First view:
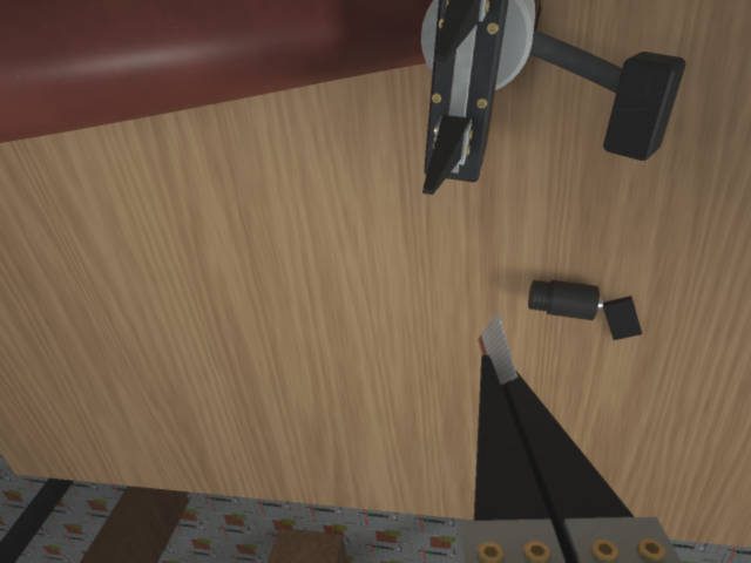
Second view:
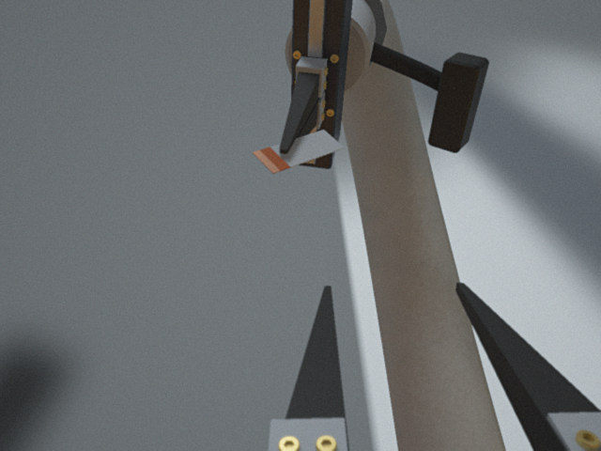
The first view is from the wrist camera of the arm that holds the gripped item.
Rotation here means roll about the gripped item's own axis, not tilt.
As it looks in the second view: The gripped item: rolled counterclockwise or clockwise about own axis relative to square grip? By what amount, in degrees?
clockwise, 12 degrees
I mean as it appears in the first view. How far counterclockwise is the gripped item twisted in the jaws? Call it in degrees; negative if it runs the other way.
12
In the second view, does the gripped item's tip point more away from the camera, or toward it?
toward
